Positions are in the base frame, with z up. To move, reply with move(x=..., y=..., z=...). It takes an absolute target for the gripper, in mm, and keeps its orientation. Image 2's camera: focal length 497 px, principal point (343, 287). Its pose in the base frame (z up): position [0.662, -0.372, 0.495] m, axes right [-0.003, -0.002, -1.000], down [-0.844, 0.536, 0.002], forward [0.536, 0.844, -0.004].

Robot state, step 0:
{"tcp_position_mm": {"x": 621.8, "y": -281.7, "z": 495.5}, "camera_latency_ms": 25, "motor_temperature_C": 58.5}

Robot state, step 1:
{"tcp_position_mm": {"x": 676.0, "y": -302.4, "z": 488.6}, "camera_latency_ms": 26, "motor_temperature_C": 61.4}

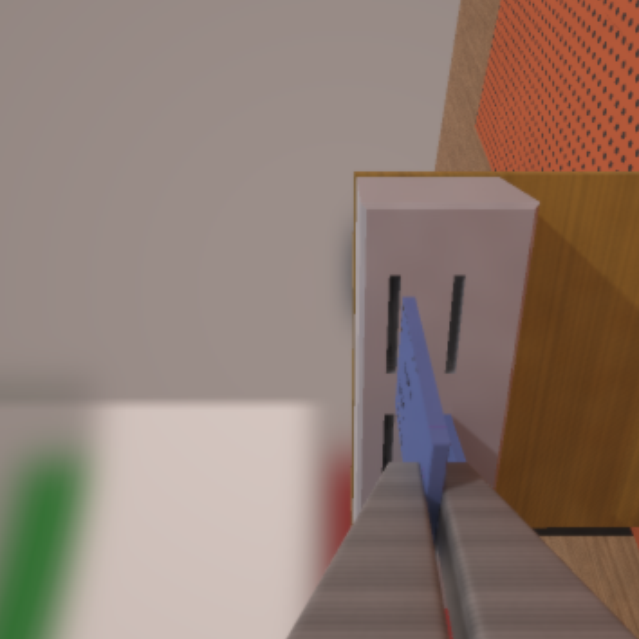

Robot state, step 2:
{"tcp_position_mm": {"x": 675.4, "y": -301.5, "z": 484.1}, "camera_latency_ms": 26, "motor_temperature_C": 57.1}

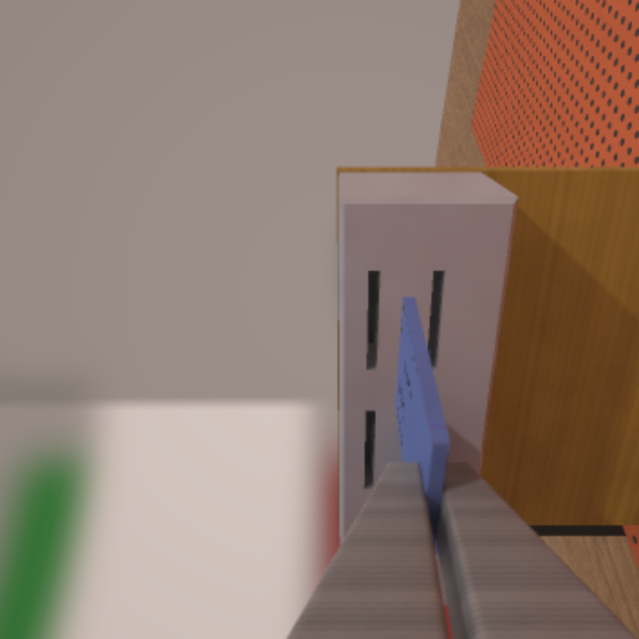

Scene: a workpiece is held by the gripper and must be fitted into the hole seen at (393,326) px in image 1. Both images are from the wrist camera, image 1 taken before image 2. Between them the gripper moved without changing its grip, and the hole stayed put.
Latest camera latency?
26 ms

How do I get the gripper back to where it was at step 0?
move(x=621.8, y=-281.7, z=495.5)

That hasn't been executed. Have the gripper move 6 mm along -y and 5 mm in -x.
move(x=670.4, y=-307.5, z=484.1)
